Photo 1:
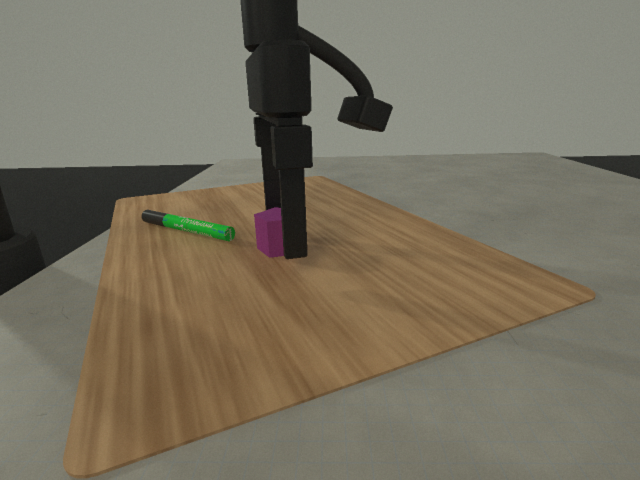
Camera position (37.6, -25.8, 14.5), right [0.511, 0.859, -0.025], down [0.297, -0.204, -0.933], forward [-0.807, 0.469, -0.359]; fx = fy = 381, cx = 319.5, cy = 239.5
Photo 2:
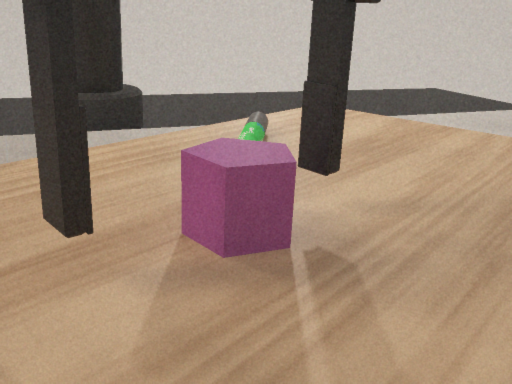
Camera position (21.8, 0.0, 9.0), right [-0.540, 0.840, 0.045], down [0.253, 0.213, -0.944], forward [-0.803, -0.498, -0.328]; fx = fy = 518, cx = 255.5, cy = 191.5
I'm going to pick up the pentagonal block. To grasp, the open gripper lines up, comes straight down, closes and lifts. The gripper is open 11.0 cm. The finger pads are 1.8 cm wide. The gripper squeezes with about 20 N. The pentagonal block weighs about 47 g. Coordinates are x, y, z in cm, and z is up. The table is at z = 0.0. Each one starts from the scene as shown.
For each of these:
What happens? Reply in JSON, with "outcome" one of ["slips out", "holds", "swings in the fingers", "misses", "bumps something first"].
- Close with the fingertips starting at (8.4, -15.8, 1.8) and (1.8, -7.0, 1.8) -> {"outcome": "holds"}
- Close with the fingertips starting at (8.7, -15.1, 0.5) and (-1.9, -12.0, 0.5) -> {"outcome": "slips out"}
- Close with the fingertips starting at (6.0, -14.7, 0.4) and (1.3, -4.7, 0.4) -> {"outcome": "holds"}
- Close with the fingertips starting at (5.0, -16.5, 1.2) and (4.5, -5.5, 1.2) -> {"outcome": "holds"}
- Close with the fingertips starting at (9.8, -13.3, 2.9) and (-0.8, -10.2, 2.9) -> {"outcome": "holds"}
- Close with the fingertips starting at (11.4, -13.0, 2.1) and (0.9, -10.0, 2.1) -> {"outcome": "holds"}
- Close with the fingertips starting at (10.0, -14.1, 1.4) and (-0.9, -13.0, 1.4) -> {"outcome": "holds"}
